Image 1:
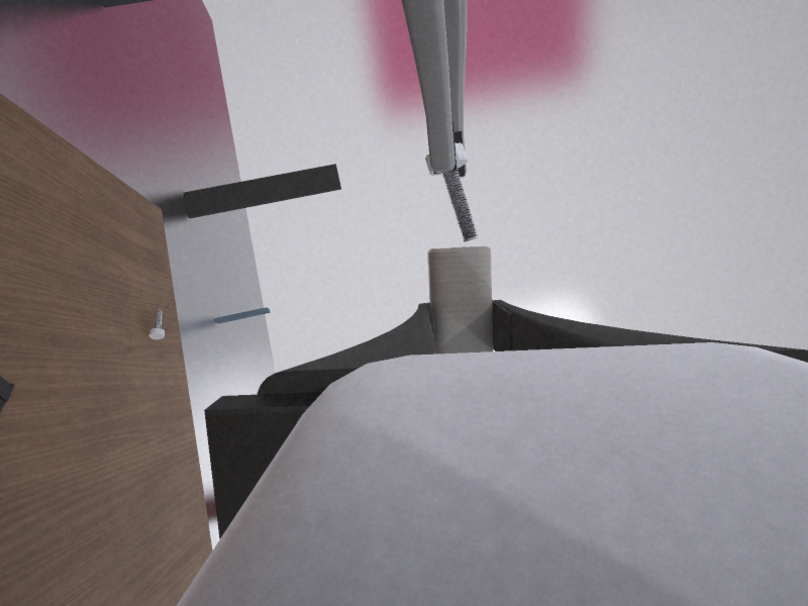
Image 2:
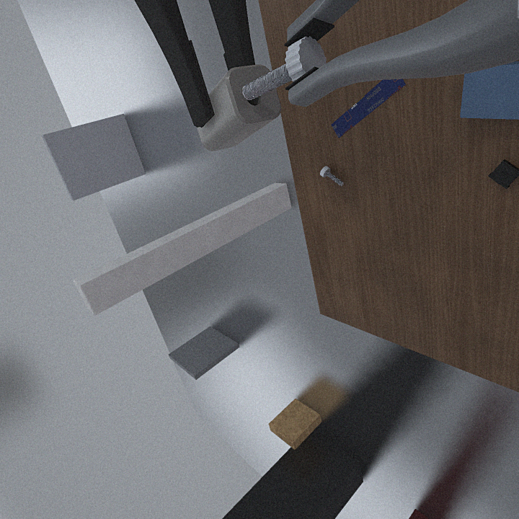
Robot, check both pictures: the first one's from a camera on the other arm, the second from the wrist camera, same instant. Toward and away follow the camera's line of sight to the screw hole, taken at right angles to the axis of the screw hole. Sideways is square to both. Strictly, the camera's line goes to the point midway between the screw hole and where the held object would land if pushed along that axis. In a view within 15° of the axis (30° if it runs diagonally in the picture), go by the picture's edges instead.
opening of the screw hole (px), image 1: [461, 247]
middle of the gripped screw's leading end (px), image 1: [471, 239]
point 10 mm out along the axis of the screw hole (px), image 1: [460, 220]
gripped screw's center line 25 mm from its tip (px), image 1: [450, 174]
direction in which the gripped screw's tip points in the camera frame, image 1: [0.30, 0.95, 0.03]
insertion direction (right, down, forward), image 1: [0.05, 0.99, 0.13]
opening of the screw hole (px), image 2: [253, 97]
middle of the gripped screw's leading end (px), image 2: [247, 92]
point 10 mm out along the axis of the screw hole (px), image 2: [264, 87]
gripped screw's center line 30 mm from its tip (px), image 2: [305, 63]
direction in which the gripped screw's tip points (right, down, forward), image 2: [-0.67, 0.00, 0.74]
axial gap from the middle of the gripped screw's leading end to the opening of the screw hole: 2.6 mm
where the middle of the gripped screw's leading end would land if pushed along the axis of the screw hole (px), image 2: [245, 95]
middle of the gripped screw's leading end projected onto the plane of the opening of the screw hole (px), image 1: [471, 246]

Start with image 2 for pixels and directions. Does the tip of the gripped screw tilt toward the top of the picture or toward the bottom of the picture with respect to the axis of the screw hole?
up

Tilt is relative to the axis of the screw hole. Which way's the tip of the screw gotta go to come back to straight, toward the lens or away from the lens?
Away

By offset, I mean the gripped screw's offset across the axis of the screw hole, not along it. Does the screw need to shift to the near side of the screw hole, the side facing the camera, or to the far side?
far

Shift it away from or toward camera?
Away

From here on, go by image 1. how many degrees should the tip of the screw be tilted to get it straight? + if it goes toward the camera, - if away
-3°

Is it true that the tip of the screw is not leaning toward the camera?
No
